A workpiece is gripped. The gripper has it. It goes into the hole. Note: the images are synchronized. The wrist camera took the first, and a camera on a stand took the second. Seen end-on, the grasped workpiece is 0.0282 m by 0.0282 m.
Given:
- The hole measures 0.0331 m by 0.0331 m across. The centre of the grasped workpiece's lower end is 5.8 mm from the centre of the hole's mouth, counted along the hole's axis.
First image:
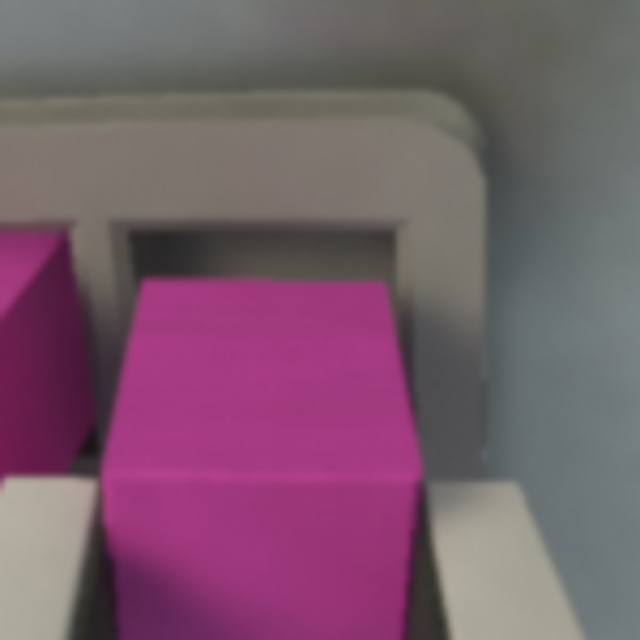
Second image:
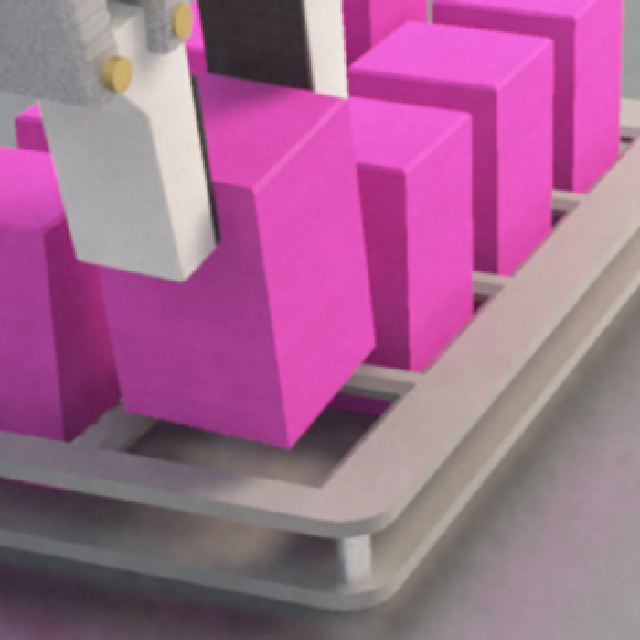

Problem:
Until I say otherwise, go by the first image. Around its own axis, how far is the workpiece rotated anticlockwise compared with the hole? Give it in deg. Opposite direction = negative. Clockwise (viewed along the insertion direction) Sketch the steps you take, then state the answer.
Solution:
Across its tip, its midline runs from (152, 384) to (372, 386)
Matched to the hole, that would run from (153, 391) to (372, 379)
So it's rolled about 4° clockwise
Answer: -4
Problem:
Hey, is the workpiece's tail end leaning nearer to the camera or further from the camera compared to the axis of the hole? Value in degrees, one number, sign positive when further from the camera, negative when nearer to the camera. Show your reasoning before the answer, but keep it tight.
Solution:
If it were straight, the workpiece would be seen about 30° from end-on
It's seen about 27° from end-on
Its tail end leans 30 - 27 = 3° nearer to the camera, so its tip points further from the camera
Answer: -3
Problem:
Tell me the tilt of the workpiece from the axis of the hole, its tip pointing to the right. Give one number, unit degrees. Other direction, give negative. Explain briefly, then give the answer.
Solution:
Tip at (262, 385)
30 mm back along its center line: (261, 520)
If it were straight, that would be at (213, 521)
The difference has a component of 44.8 px to the right
At about 9.79 px/mm, that's 44.8 / 9.79 = 4.6 mm
Its tail end leans asin(4.6 / 30) = 9° that way, so its tip points to the left
Answer: -9
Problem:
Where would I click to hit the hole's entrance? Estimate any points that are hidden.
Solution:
(266, 357)
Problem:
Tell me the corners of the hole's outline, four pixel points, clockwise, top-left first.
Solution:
(124, 234), (395, 235), (400, 474), (152, 466)
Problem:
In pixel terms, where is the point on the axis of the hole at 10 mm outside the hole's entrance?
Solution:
(252, 395)
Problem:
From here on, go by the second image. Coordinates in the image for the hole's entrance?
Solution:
(260, 414)
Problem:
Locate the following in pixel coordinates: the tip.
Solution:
(252, 381)
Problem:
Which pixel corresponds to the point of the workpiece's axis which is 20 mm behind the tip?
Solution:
(235, 270)
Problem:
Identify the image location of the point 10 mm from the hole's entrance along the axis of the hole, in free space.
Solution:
(257, 356)
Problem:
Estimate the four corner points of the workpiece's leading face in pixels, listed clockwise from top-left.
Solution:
(218, 318), (369, 351), (288, 448), (131, 412)
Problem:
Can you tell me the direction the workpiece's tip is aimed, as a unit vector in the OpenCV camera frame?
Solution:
[0.04, 0.78, 0.63]
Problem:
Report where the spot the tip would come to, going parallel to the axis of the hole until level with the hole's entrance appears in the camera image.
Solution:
(254, 415)
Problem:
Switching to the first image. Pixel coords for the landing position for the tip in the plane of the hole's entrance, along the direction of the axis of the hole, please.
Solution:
(270, 363)
